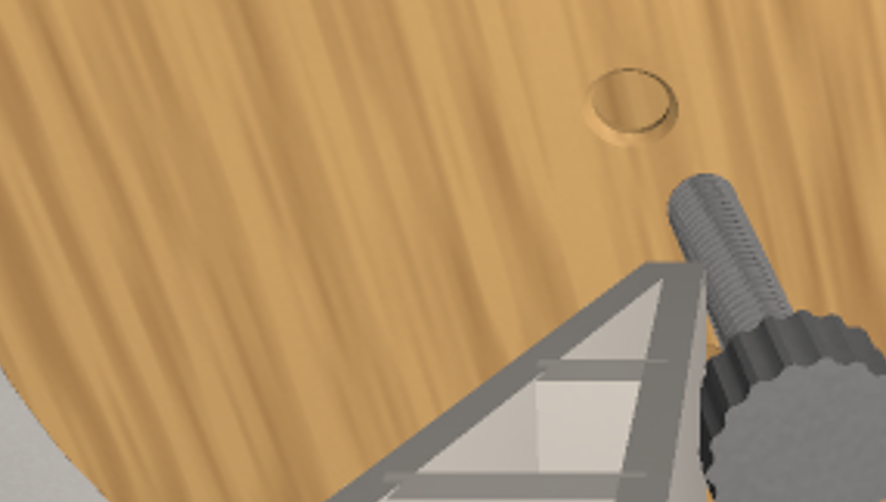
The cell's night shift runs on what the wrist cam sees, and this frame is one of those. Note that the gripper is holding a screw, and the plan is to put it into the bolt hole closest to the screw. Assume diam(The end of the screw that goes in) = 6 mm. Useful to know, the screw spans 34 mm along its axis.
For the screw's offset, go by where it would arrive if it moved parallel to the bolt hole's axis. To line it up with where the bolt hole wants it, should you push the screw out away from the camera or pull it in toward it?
Pull in
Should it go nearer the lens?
Yes
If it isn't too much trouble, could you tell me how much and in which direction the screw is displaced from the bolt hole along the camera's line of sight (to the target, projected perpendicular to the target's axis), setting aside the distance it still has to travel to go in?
1.0 mm away from the camera
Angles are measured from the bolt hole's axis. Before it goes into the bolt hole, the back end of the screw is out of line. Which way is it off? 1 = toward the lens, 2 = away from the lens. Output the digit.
1
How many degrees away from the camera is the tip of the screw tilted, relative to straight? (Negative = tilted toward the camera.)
11°
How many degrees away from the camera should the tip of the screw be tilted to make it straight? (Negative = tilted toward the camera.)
-11°
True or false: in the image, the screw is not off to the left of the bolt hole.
True
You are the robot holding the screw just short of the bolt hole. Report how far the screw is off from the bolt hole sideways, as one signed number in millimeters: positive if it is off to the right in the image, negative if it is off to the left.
+6.8 mm
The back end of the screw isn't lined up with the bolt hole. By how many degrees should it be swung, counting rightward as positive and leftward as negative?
-14°
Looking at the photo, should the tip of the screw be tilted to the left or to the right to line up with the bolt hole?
To the right.
